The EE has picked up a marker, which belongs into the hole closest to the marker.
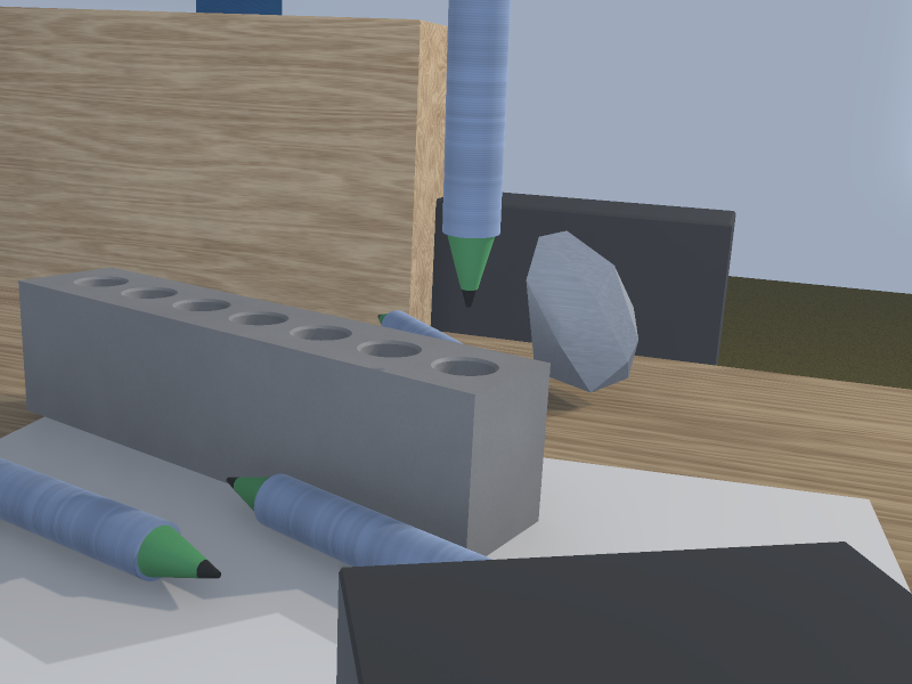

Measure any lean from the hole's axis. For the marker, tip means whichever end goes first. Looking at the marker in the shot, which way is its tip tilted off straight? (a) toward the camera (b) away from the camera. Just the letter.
b
